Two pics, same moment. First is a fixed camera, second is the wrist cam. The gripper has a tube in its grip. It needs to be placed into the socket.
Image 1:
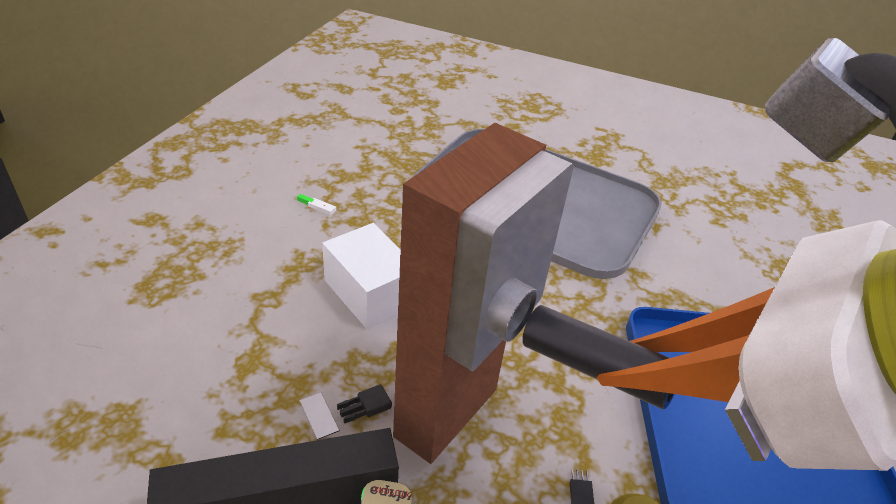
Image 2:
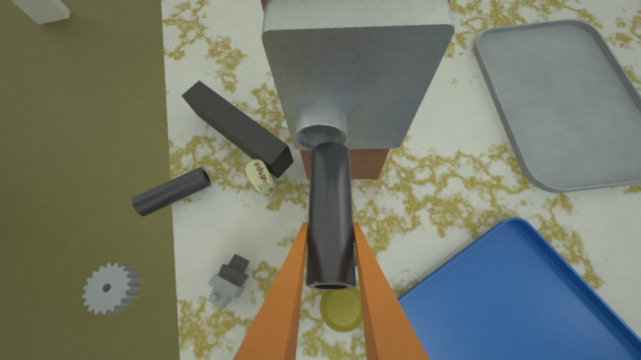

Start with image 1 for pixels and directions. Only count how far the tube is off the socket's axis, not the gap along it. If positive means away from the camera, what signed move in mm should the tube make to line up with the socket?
-10.8 mm

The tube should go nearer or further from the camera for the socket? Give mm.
Nearer, 10.8 mm.

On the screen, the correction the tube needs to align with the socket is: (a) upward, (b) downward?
(a) upward

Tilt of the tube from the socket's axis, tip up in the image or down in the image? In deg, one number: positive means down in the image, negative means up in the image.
6

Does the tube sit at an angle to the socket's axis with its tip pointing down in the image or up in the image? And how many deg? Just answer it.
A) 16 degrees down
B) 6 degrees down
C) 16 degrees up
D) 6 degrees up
B

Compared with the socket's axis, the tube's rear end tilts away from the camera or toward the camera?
toward
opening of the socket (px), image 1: (521, 315)
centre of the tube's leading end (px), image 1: (534, 326)
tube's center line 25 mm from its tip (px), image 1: (573, 343)
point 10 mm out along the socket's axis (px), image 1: (537, 324)
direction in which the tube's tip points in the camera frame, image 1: [-0.80, -0.32, 0.50]
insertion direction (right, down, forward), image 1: [-0.80, -0.44, 0.41]
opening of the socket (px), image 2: (320, 138)
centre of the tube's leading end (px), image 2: (330, 154)
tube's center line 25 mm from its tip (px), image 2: (330, 188)
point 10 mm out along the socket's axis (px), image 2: (320, 153)
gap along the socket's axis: 6.2 mm
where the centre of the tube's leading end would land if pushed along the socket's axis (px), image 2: (330, 145)
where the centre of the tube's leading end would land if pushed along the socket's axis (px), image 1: (524, 320)

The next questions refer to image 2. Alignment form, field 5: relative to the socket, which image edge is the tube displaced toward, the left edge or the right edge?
Right edge

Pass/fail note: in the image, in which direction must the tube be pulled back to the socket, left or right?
Left
